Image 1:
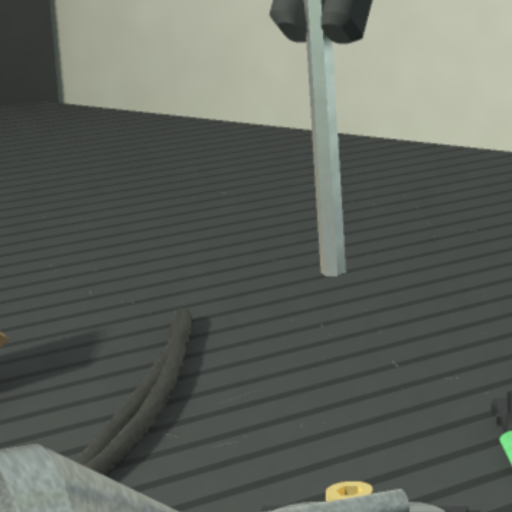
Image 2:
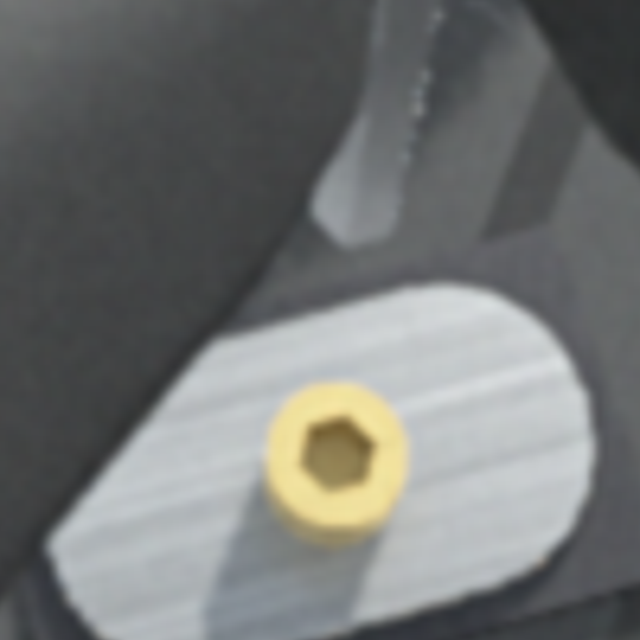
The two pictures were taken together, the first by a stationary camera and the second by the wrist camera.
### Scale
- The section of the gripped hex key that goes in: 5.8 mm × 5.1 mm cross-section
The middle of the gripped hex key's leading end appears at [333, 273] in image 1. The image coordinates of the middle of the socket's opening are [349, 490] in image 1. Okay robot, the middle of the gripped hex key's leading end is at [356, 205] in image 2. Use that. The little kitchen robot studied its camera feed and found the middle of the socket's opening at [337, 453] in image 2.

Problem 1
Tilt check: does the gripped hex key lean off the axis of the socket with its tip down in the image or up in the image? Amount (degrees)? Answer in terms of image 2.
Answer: 0°

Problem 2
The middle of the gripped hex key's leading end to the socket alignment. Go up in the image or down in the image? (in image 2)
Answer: down

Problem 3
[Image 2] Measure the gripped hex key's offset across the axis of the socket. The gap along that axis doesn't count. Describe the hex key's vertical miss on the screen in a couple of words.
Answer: Too far up

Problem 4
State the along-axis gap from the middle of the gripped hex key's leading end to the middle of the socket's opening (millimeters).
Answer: 56

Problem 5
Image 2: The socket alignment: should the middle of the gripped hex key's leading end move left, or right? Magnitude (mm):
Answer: 2 mm right

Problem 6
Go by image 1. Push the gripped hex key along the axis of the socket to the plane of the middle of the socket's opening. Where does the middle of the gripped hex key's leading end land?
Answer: [349, 496]

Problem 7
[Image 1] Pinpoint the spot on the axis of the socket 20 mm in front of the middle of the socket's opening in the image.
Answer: [343, 413]

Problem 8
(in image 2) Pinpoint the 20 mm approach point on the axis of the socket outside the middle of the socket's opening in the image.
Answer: [351, 393]

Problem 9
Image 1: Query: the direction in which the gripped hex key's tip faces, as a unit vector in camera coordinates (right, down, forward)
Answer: [0.03, 0.94, 0.33]

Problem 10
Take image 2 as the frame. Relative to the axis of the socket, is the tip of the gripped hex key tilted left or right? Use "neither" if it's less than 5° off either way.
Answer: neither

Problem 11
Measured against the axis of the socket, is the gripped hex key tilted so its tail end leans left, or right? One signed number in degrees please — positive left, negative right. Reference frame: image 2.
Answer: 1

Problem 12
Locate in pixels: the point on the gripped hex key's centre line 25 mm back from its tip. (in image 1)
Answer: [326, 167]

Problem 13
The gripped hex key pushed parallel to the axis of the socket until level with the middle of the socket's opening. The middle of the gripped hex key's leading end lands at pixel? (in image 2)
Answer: [316, 413]

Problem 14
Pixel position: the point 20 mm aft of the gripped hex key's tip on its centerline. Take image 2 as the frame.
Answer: [373, 99]

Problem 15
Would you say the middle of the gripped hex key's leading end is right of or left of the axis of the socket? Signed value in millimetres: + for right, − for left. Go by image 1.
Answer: 0
